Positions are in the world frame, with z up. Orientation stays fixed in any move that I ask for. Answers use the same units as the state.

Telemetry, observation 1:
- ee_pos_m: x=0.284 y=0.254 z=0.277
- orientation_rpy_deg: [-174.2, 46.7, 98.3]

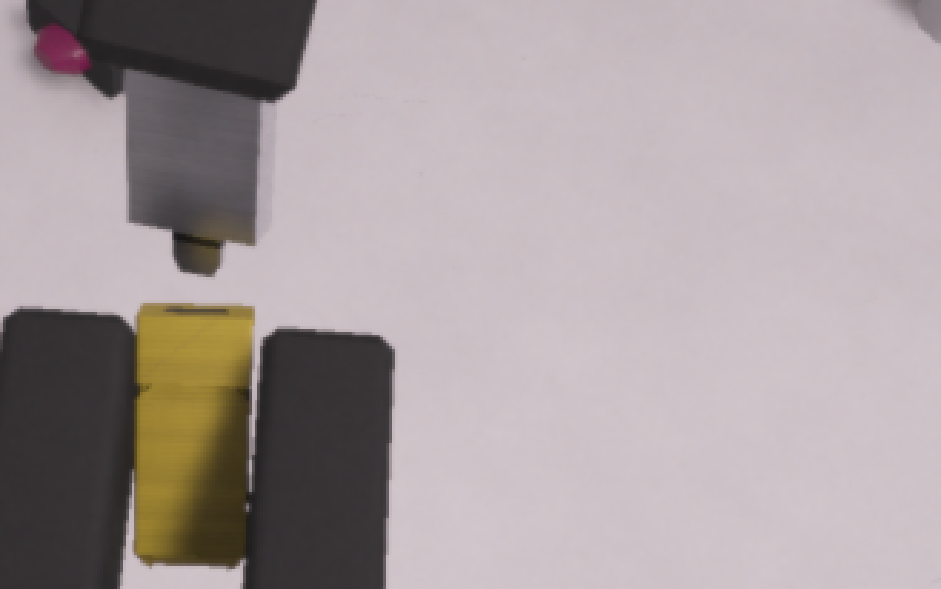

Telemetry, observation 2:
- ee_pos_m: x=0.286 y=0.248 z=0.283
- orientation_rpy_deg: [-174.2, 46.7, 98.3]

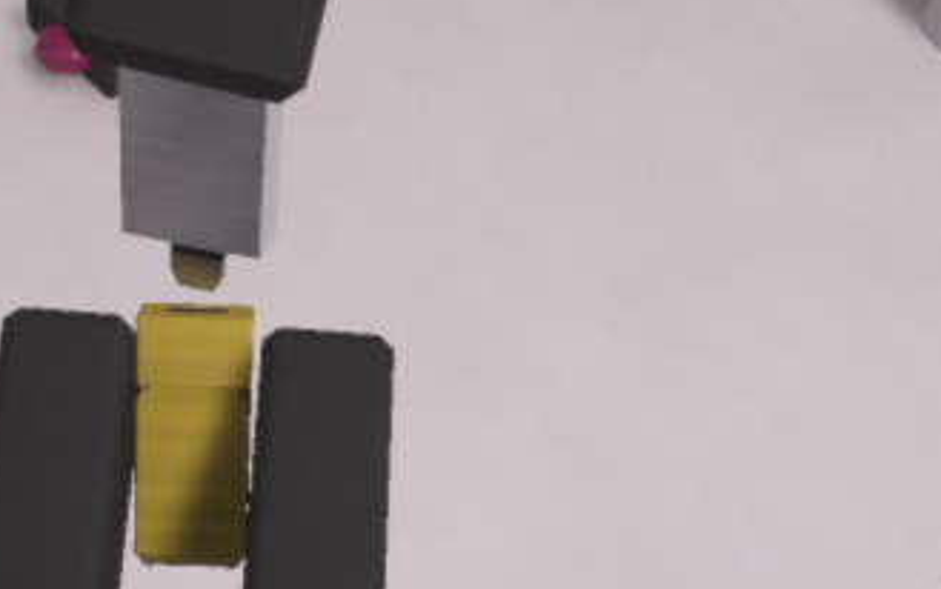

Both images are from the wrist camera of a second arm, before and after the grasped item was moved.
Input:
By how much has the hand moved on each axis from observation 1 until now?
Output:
x=0.002 y=-0.006 z=0.006
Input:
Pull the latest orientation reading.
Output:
[-174.2, 46.7, 98.3]
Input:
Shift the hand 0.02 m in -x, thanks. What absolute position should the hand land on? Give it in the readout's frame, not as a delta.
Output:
x=0.266 y=0.248 z=0.283
